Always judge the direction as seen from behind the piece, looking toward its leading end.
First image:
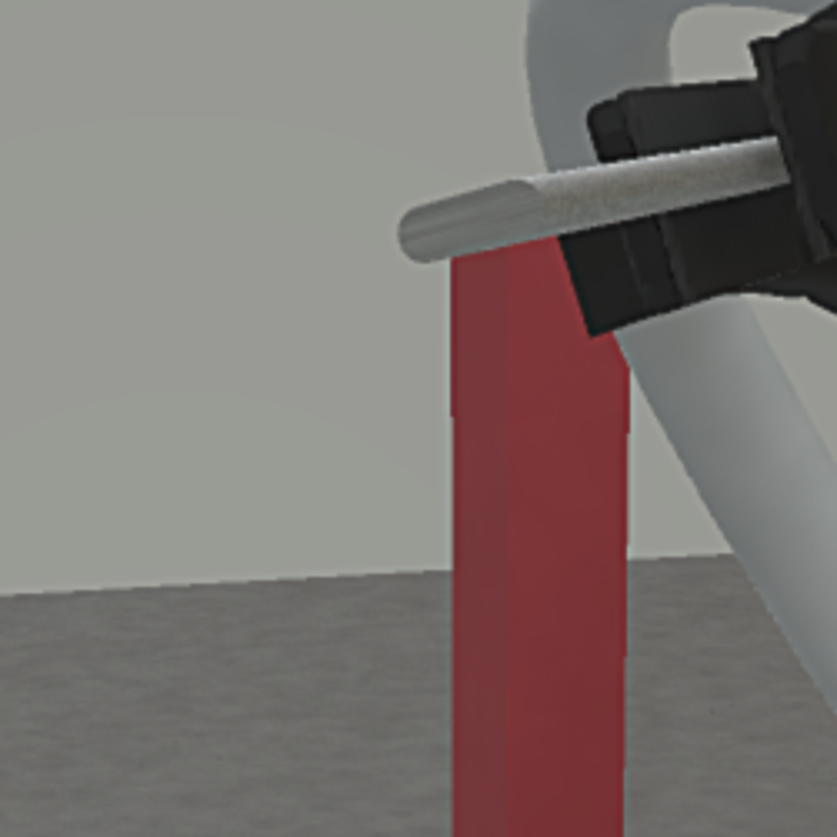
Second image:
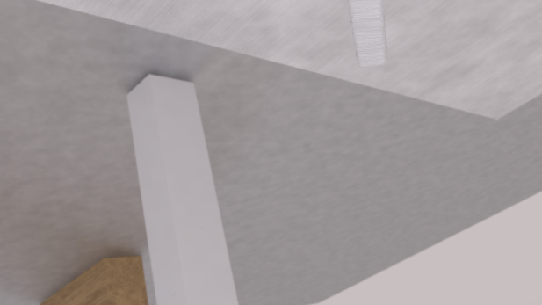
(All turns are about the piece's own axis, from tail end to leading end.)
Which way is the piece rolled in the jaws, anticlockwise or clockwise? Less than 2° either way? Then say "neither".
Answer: Anticlockwise

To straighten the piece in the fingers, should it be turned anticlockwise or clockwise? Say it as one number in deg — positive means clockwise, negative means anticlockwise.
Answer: +5
